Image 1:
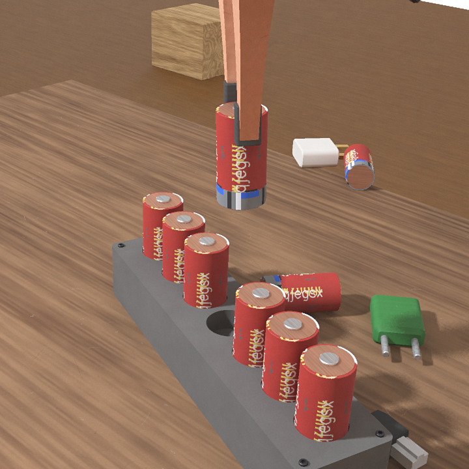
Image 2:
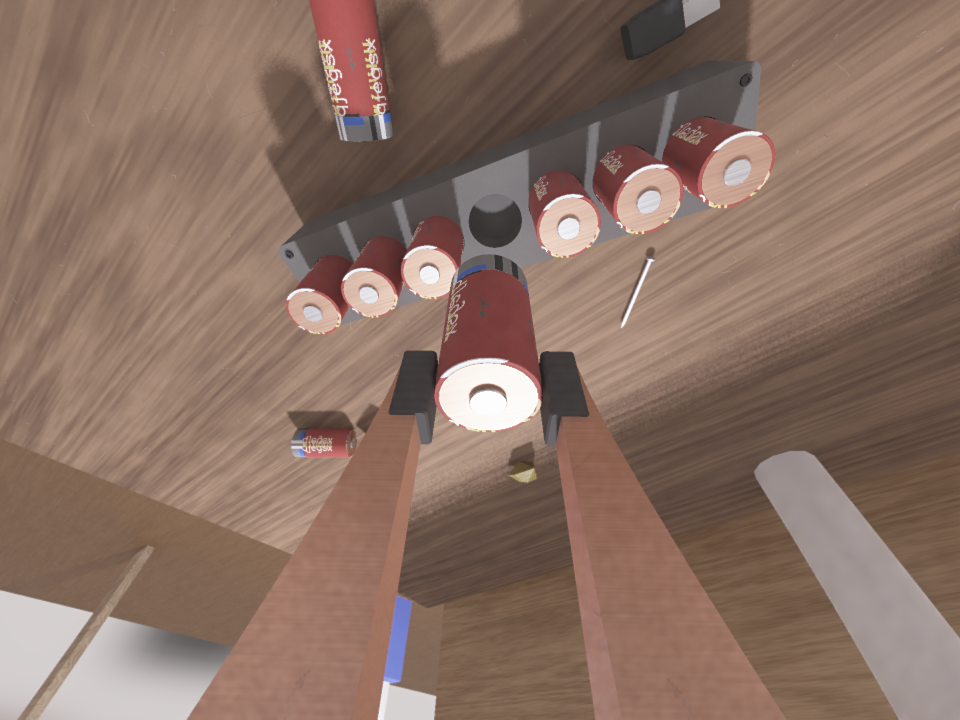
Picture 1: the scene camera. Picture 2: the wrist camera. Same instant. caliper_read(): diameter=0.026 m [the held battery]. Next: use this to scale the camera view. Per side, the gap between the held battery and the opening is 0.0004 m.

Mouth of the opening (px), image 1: (229, 322)
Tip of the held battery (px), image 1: (241, 199)
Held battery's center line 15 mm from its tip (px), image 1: (241, 173)
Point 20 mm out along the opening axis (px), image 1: (231, 293)
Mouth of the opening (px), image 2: (495, 222)
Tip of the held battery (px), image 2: (488, 289)
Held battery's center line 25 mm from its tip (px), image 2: (488, 335)
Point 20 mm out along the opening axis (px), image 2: (495, 237)
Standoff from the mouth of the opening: 76.2 mm
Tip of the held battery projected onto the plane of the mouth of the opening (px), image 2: (489, 214)
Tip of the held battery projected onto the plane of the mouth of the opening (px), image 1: (234, 319)

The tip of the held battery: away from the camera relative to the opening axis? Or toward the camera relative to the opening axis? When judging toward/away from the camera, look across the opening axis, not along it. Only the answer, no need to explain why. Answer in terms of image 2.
Toward

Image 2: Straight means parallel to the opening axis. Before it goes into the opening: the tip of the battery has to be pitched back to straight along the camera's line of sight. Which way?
Away from the lens
